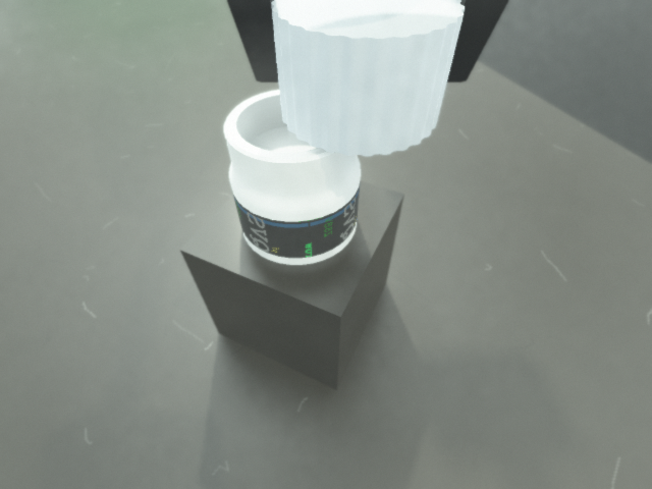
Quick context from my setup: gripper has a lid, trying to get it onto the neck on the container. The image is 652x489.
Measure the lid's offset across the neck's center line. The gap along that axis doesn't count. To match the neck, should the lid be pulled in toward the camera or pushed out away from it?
Pulled in

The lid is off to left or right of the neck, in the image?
Right
